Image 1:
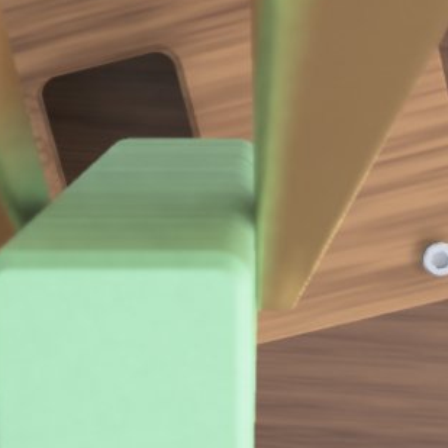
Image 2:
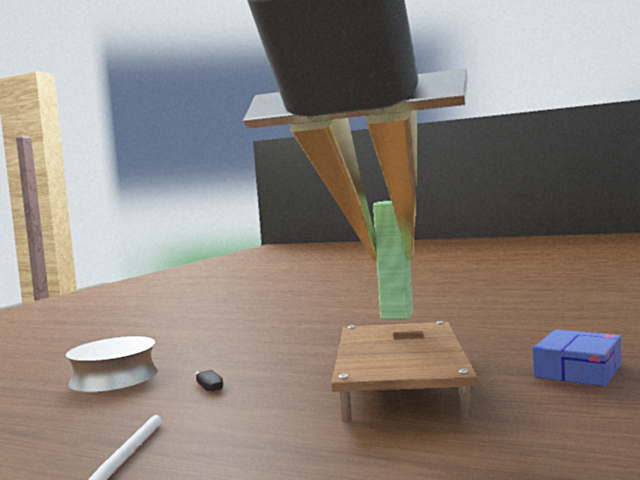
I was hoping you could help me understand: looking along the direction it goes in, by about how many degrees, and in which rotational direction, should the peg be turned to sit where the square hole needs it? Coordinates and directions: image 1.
13.9° counterclockwise
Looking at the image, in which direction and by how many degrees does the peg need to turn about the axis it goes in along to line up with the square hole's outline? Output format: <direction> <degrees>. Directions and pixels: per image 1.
counterclockwise 13.9
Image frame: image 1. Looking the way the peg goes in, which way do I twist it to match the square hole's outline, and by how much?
Counterclockwise, 13.9°
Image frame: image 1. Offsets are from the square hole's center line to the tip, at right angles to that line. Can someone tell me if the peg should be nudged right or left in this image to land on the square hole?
It should be nudged left.
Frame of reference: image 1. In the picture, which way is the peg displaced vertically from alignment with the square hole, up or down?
Down
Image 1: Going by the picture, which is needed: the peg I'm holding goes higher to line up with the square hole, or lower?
higher
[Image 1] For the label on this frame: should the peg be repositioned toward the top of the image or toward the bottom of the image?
Top
